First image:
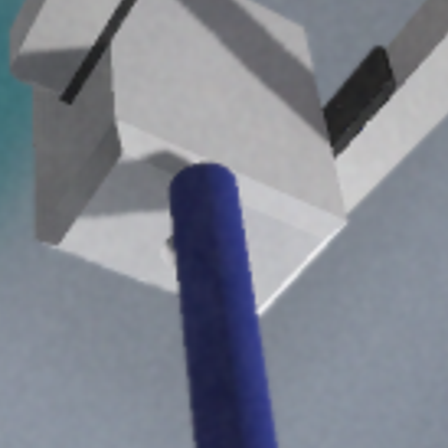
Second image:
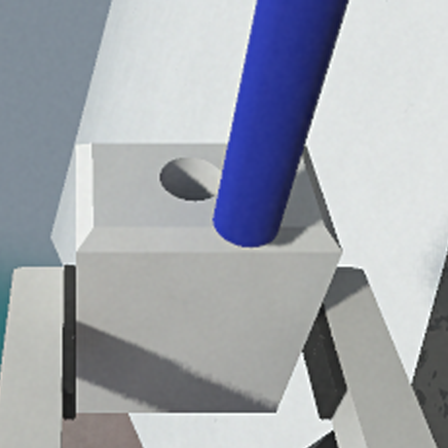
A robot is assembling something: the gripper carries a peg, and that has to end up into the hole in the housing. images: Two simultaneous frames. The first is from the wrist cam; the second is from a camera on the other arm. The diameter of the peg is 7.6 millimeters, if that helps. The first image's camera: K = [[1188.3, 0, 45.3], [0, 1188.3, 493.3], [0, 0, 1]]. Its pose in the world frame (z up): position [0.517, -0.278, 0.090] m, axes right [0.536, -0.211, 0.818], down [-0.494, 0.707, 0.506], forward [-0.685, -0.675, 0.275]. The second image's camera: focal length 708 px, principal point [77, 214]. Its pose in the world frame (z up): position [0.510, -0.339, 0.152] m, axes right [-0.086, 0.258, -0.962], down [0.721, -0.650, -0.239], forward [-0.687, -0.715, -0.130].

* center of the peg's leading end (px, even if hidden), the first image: [202, 183]
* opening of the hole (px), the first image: [196, 250]
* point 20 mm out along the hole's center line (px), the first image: [211, 379]
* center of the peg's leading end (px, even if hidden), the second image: [244, 229]
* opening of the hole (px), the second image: [191, 178]
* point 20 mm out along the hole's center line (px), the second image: [213, 40]
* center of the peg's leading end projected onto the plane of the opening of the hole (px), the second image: [243, 231]
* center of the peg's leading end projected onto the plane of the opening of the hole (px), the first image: [201, 181]

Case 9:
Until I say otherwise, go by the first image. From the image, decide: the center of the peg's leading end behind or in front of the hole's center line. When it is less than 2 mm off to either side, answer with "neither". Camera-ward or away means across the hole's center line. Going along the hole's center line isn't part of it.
in front

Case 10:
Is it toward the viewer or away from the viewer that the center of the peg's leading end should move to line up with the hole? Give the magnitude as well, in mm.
away, 10 mm

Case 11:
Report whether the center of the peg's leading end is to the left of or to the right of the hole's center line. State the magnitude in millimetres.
right, 2 mm

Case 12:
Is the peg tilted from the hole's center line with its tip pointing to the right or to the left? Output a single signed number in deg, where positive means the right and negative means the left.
0.0

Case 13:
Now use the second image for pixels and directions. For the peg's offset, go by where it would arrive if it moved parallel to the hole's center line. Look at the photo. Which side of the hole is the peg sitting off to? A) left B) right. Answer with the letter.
B

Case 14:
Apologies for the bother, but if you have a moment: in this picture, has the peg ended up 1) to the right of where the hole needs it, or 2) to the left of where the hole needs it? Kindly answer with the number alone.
1

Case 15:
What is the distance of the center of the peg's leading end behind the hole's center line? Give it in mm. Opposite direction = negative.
-7

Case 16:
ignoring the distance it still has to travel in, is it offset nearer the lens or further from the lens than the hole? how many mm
nearer the lens, 7 mm
